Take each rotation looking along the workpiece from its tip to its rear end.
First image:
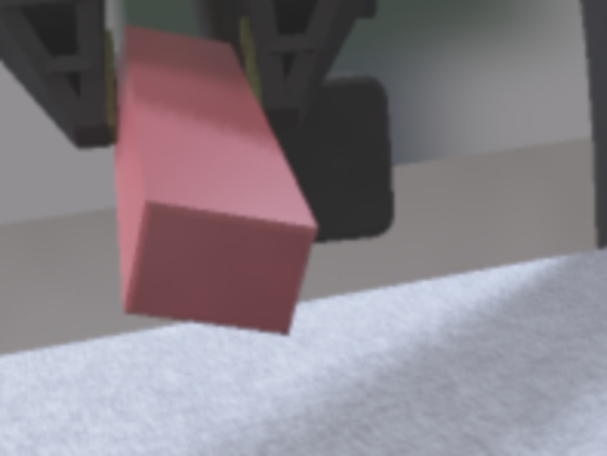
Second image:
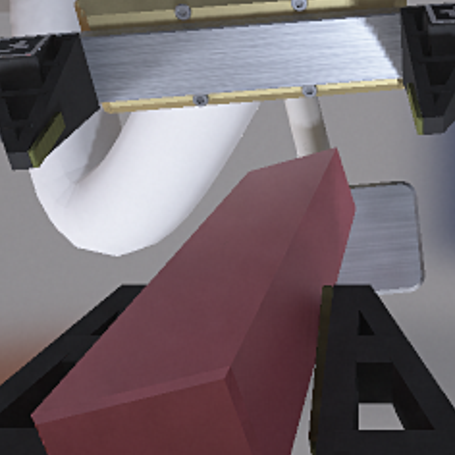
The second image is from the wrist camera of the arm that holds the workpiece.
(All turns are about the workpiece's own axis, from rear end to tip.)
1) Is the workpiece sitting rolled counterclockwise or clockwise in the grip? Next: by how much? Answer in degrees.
Clockwise, 16 deg
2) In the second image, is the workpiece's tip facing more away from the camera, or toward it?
Away
